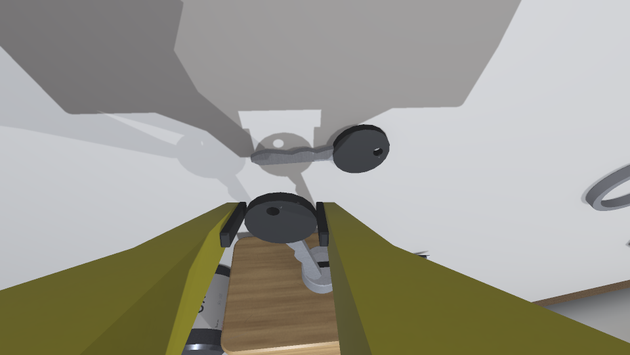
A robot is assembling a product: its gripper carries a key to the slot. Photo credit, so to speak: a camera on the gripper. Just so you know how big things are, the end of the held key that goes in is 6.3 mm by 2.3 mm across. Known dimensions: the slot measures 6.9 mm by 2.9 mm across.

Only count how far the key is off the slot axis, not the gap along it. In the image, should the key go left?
No
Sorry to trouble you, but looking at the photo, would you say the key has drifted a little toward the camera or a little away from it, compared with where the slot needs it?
toward
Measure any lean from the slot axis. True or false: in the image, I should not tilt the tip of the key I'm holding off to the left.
False
